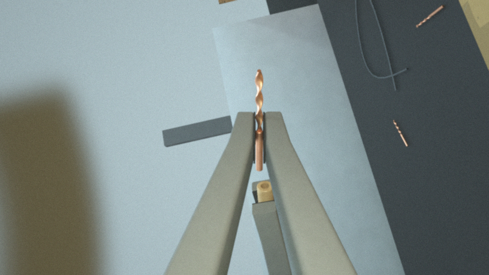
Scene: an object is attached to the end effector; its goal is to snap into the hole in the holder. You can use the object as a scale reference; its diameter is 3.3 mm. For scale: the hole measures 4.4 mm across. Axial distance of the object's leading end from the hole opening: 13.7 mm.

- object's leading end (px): (259,169)
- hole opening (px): (264,185)
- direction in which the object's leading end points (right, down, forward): [0.03, 0.82, 0.56]
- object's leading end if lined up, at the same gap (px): (263,164)

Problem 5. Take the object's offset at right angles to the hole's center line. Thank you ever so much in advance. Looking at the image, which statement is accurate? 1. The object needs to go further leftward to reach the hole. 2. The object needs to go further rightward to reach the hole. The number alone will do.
2

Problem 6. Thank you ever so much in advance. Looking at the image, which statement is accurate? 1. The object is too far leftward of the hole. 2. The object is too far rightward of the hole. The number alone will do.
1

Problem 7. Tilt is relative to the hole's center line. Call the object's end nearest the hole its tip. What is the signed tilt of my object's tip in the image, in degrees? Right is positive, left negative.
-3.7°

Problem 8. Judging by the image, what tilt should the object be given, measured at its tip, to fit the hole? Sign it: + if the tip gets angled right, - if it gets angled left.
3.7°

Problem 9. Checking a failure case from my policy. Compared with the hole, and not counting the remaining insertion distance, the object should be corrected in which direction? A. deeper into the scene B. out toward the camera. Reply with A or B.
A

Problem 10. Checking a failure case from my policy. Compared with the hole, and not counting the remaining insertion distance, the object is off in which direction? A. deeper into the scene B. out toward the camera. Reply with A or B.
B

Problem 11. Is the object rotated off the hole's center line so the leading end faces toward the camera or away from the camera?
away

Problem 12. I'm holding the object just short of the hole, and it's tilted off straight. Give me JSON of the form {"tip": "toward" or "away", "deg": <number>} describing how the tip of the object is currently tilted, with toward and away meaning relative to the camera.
{"tip": "away", "deg": 2.5}
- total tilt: 4.5°
